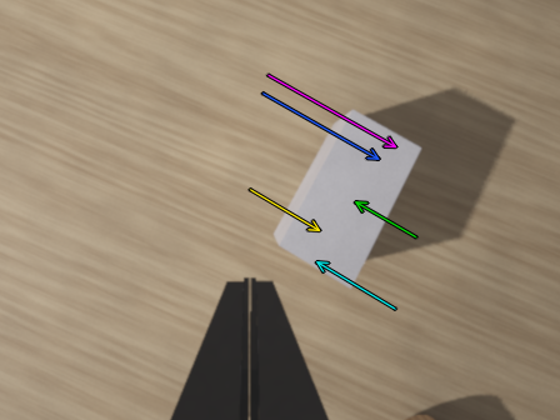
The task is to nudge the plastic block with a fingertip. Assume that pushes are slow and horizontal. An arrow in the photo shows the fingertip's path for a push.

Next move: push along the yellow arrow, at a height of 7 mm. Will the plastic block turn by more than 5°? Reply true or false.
true
